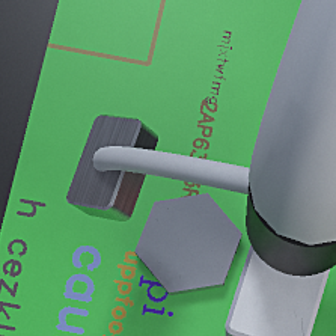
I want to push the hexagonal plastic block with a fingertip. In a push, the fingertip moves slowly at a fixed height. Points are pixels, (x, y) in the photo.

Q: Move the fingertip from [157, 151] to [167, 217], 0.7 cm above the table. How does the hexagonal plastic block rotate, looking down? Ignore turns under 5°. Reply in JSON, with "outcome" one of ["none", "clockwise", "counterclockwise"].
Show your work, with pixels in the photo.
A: In the photo, it goes mostly down.
The center of mass is at [188, 244].
The push's line passes left of the center of mass.
Pushing down, left of the center of mass, turns it counterclockwise.
Answer: {"outcome": "counterclockwise"}
